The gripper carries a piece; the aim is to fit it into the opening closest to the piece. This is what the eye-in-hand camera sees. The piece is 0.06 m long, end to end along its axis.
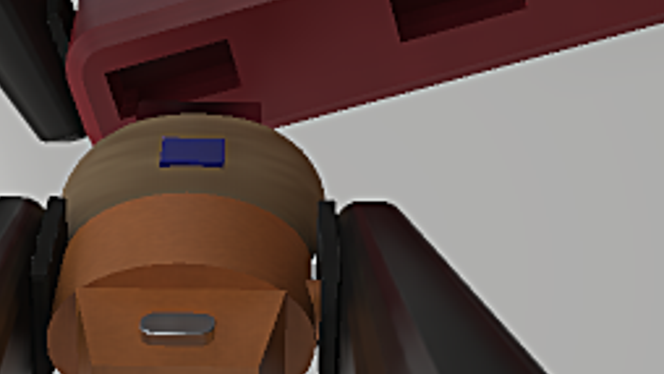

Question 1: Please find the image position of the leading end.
(200, 121)
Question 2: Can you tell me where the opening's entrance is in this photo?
(173, 79)
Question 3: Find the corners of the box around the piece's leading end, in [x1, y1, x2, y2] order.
[142, 100, 258, 142]
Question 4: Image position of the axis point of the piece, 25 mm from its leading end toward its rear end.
(192, 220)
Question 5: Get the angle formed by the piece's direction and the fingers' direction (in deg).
0
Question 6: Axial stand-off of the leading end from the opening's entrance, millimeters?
5.4 mm
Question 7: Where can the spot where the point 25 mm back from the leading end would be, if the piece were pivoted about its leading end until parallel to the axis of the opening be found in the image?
(197, 225)
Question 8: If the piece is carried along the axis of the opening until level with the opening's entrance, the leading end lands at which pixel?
(201, 102)
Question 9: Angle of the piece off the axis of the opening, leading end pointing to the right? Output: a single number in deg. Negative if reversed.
1
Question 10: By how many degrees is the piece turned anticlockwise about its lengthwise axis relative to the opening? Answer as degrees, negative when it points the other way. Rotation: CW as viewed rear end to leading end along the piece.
-17
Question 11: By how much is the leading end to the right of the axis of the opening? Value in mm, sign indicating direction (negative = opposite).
3.1
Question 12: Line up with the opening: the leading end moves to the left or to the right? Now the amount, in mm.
3.1 mm left
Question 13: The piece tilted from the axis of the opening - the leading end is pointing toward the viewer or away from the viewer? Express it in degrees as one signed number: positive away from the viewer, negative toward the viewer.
1
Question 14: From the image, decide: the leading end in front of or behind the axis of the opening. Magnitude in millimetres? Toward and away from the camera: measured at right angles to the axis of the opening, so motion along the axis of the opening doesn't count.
2.4 mm behind
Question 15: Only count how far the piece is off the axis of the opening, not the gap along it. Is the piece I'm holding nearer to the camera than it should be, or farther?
It's farther than it should be.
